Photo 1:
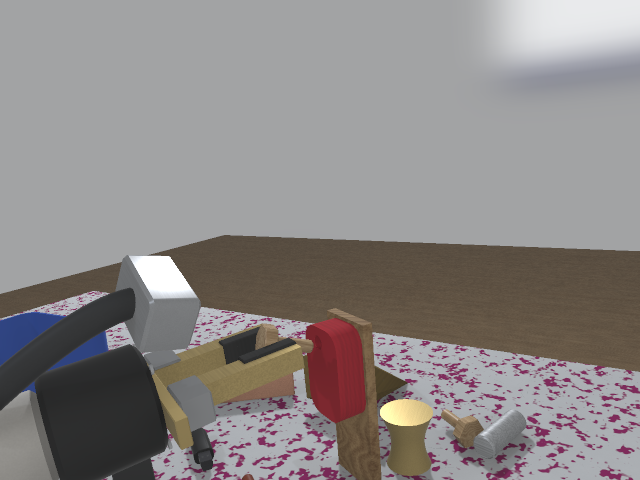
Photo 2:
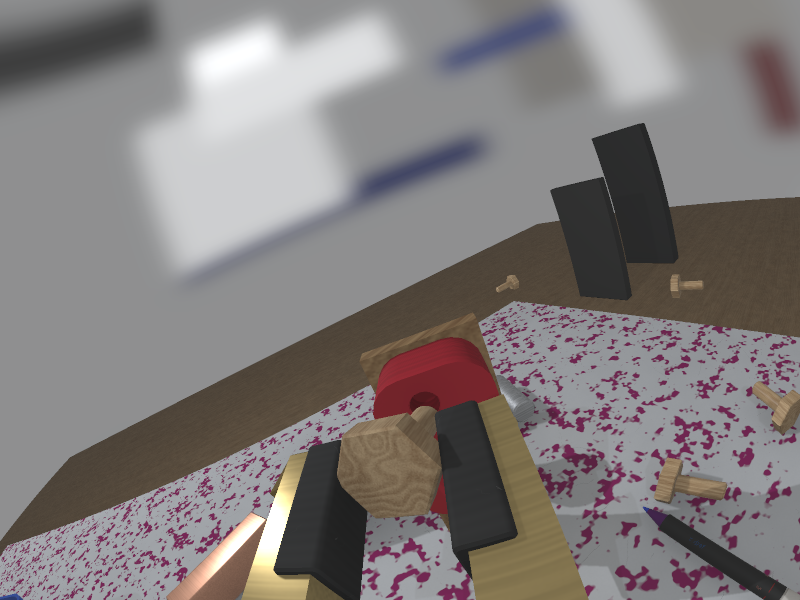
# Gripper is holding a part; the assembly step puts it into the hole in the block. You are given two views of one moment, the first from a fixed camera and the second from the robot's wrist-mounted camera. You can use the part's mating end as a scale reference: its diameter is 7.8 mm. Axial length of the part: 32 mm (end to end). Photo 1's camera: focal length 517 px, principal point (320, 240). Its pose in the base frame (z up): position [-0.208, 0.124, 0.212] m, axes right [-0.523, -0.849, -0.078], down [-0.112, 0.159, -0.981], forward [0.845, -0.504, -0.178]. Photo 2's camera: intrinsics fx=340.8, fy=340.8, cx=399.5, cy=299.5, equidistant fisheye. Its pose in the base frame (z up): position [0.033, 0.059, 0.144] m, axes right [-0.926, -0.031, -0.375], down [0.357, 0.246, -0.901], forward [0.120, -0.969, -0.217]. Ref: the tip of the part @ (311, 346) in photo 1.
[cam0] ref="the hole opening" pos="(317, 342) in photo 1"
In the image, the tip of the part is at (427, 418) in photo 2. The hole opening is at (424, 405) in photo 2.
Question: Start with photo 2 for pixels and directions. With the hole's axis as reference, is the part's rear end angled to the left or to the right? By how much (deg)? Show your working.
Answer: Tip at (427, 418)
30 mm back along its center line: (387, 473)
If it were straight, that would be at (432, 503)
The difference has a component of 42.8 px to the left
At about 5.41 px/mm, that's 42.8 / 5.41 = 7.9 mm
Its rear end leans asin(7.9 / 30) = 15° that way, so its tip points to the right
Final answer: Left, 15°
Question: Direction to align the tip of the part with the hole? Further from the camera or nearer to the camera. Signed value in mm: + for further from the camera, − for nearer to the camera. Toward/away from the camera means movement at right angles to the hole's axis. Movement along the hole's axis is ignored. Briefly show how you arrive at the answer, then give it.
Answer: Photo 2: tip at (427, 418), hole at (424, 405)
Photo 1: tip at (311, 346), hole at (317, 342)
Let g be the gap along the axis, d the offset away from photo 2's camera, and s the offset to the right in photo 2
s ≈ 0.4 mm
In photo 2 it looks 3.4 mm out along the axis: 0.53 g + 0.85 d = 3.4
In photo 1 it looks 4.3 mm out along the axis: 0.89 g + 0.3 d - 0.35 s = 4.3
Solving: g = 4.6 mm, d = 1.1 mm
Final answer: -1.1
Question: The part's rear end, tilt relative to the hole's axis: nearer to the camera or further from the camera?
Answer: Nearer
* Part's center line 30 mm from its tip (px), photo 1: (263, 341)
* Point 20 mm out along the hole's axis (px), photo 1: (288, 351)
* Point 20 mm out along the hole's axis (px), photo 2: (427, 452)
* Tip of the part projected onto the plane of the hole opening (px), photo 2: (426, 409)
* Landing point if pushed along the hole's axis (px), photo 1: (318, 344)
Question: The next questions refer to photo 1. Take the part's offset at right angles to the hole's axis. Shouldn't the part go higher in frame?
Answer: Yes
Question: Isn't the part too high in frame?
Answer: No
